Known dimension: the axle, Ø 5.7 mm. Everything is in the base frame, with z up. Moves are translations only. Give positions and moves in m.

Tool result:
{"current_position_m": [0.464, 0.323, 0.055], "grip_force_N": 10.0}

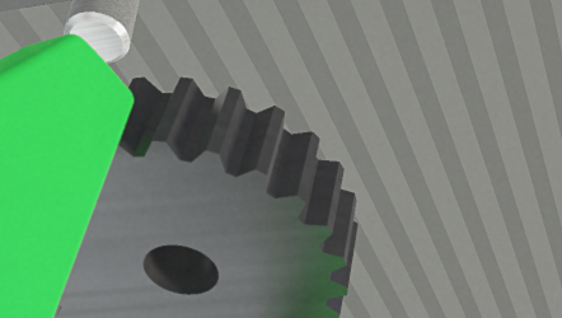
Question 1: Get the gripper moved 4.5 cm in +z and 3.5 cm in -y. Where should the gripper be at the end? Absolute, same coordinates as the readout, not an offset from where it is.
[0.464, 0.288, 0.100]
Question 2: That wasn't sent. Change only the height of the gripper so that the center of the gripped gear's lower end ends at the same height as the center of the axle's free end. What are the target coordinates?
[0.464, 0.323, 0.039]
